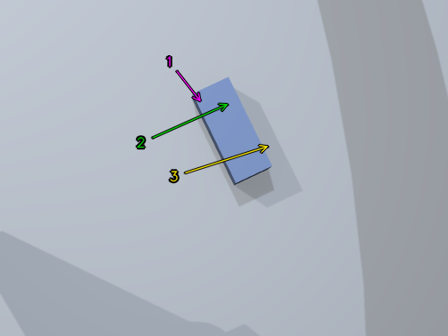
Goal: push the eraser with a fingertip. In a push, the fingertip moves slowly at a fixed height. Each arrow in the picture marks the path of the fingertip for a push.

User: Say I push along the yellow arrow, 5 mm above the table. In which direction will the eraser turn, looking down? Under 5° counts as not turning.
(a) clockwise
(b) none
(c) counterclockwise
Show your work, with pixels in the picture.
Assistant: The push goes from (185, 172) to (267, 146).
In the picture, it goes mostly right.
The center of mass is at (231, 131).
The push's line passes below the center of mass.
Pushing right, below the center of mass, turns it counterclockwise.
Answer: c
